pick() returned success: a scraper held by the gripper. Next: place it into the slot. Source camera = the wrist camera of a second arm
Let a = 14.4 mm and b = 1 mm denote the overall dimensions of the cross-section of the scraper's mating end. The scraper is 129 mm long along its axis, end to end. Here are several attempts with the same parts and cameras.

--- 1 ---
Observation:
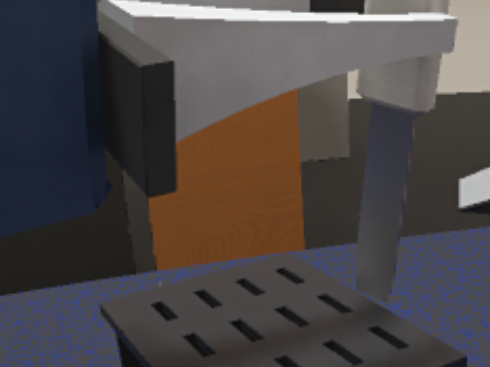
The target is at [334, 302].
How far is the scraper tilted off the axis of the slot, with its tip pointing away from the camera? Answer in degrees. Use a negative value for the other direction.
10.3

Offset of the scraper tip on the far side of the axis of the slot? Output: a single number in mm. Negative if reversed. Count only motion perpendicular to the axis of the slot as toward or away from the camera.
1.7

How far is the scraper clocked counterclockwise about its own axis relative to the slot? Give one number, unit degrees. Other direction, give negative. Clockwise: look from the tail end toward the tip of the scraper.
24.1

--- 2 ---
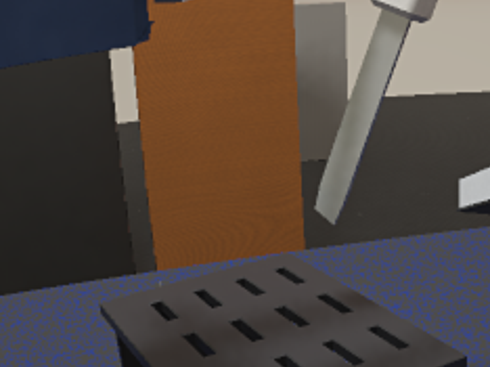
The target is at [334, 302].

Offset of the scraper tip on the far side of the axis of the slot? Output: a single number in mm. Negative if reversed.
-0.3

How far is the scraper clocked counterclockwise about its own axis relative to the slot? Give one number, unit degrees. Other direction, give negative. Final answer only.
0.0

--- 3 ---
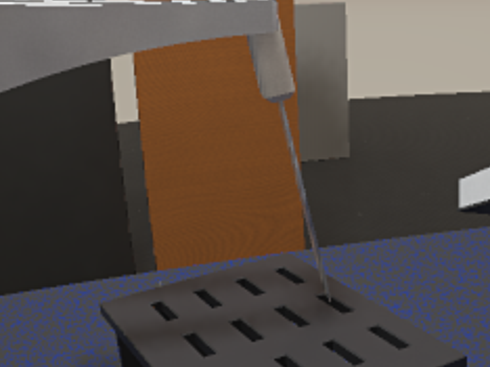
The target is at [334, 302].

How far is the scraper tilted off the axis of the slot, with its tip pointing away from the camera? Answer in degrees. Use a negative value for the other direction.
-1.9

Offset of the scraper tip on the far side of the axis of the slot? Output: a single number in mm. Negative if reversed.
1.1

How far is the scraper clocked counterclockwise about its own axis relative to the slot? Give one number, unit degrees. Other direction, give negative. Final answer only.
-22.8

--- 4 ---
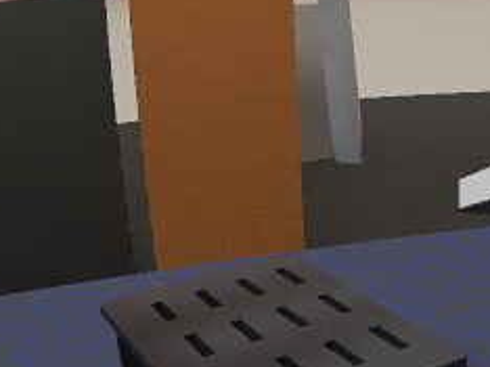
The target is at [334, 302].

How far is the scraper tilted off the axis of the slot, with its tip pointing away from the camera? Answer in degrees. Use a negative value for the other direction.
-6.7

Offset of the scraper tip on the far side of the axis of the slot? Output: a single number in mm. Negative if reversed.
4.2

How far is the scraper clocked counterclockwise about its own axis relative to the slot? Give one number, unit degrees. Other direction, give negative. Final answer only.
6.4

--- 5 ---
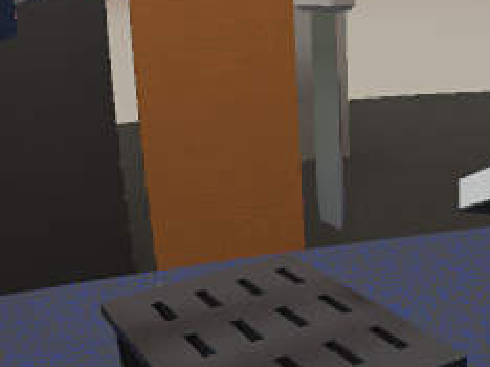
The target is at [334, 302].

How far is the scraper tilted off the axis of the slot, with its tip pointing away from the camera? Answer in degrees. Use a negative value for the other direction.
0.0

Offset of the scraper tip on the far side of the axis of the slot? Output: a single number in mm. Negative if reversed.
0.0

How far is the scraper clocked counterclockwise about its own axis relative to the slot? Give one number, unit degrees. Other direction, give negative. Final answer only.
0.0

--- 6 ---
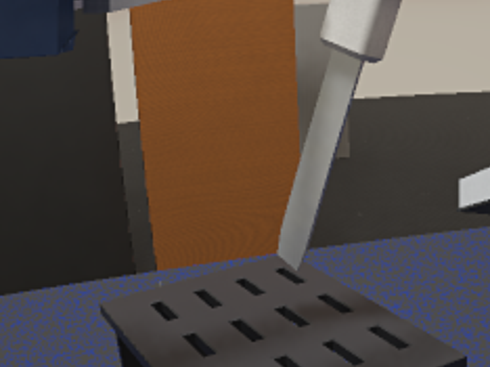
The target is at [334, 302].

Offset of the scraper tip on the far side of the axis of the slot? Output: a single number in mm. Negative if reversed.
-7.8

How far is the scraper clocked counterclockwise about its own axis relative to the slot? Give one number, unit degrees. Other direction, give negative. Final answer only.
3.5

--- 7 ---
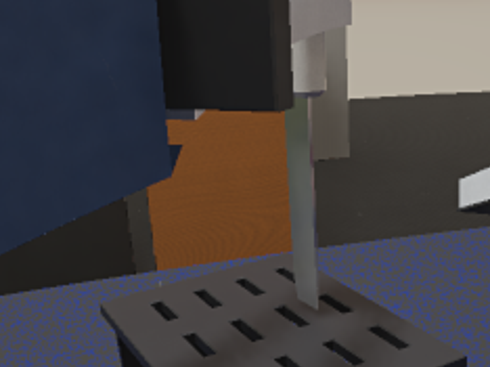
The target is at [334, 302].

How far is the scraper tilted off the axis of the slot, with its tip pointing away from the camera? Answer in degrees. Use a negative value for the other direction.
-2.8

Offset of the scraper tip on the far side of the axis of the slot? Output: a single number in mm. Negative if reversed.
-5.0

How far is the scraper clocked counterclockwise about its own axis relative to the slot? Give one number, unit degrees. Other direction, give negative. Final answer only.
0.5
